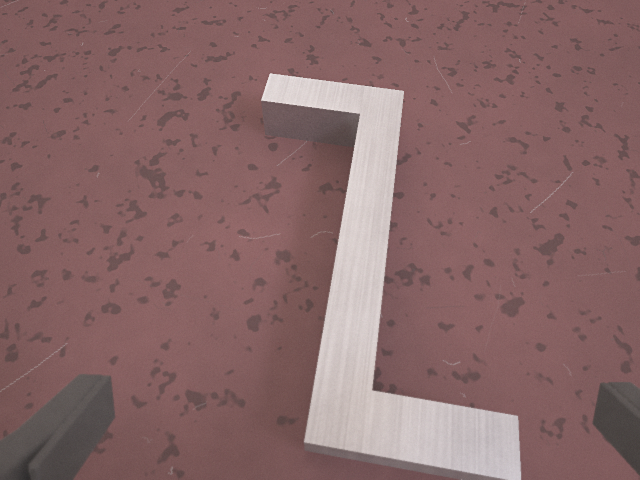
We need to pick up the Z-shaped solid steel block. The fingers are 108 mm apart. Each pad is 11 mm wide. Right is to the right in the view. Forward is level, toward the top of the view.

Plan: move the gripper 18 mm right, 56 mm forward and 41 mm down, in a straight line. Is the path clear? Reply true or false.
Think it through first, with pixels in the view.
Path of the gripper's tip: [356, 399] to [389, 262]
Height above the table: 71 mm to 30 mm
Nothing is in the way.
Answer: true
